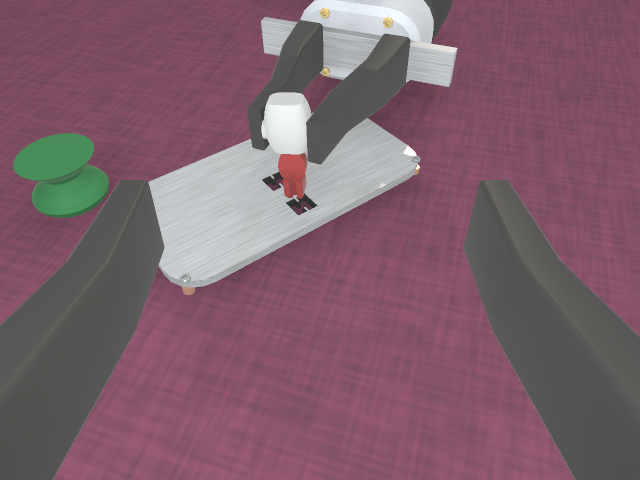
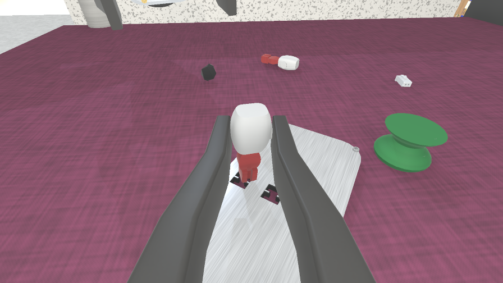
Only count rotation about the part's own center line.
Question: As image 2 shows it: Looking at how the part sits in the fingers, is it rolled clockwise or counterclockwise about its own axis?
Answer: Counterclockwise
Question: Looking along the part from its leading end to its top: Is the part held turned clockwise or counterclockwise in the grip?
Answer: Clockwise
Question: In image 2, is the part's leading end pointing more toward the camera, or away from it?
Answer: Away
